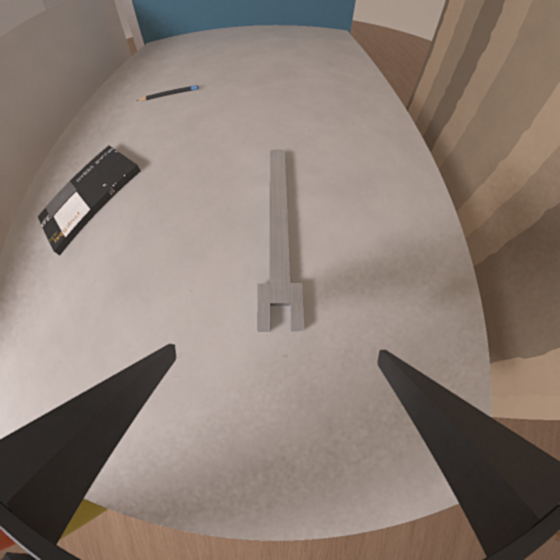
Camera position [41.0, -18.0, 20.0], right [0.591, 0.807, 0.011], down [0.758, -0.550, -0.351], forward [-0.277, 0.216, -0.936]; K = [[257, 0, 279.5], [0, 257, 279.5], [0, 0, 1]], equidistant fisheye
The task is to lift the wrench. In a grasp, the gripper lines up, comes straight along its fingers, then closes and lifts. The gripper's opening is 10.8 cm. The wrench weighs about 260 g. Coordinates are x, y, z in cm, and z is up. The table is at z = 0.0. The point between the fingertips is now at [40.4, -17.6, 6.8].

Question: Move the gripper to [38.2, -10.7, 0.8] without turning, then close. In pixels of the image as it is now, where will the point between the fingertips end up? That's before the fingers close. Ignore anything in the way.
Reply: [329, 287]

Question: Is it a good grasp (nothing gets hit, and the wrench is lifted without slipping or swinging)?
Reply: No

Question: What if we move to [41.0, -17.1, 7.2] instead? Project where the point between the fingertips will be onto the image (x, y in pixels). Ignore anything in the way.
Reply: [290, 360]

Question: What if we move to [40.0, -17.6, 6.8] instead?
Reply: [272, 351]
